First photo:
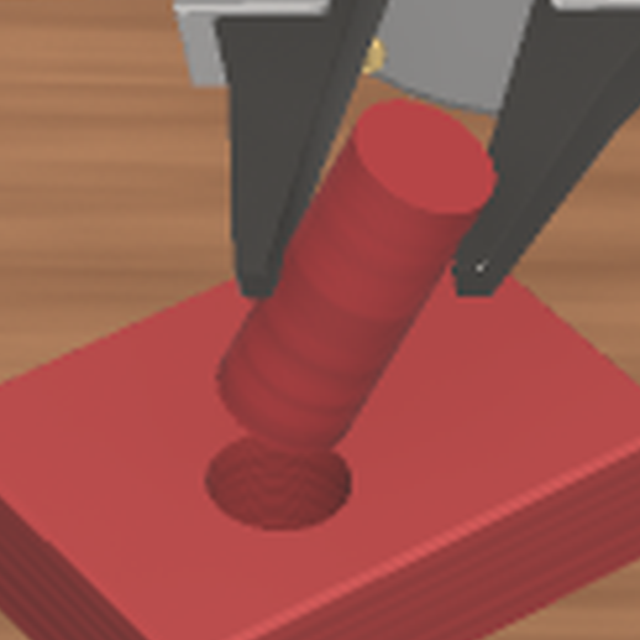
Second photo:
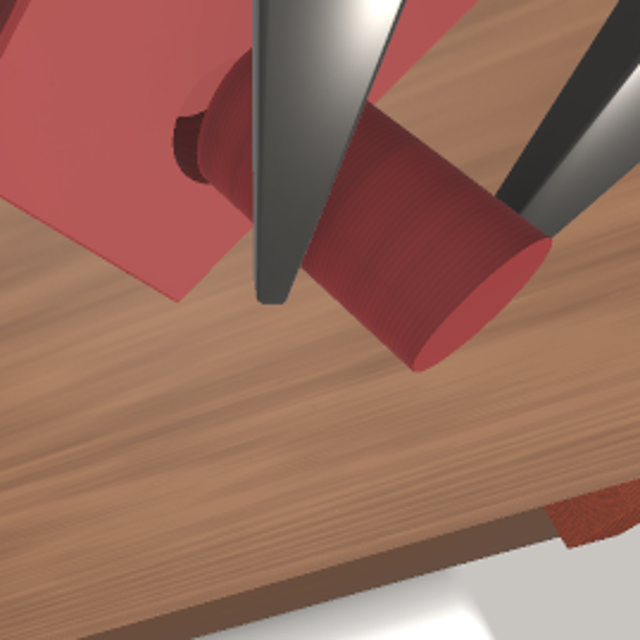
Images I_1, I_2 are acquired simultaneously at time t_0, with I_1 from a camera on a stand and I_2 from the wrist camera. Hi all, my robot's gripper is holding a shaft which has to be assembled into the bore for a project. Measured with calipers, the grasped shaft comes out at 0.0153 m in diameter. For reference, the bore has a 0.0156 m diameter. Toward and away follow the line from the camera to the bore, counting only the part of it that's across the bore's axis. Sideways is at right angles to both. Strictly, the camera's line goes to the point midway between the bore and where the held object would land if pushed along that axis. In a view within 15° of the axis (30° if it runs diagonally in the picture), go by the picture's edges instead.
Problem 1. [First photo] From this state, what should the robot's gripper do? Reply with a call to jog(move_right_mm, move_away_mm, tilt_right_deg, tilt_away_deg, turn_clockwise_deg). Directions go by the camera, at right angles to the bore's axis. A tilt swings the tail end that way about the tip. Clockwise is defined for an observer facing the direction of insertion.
jog(-0.1, -5.3, -20, 4, 0)
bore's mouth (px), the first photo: [278, 481]
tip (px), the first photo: [283, 397]
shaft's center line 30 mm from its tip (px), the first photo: [395, 207]
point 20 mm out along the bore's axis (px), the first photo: [284, 337]
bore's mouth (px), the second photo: [228, 126]
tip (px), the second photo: [247, 117]
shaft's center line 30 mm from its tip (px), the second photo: [424, 267]
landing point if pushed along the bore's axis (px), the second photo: [229, 82]
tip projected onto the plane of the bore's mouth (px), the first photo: [281, 447]
